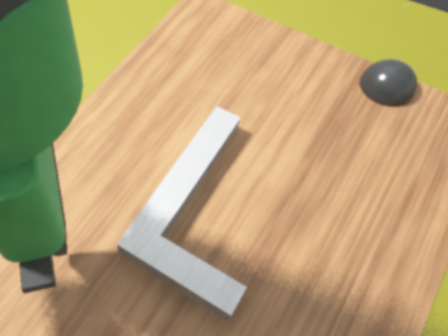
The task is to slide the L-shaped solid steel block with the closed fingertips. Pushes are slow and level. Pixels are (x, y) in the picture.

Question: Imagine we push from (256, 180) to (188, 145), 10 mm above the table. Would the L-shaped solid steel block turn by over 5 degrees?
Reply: Yes
